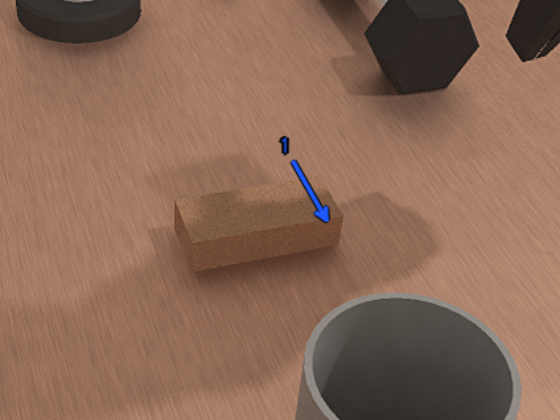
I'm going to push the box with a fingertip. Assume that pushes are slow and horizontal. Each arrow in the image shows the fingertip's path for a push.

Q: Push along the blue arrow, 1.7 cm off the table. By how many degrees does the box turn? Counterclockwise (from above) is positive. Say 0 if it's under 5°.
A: -44
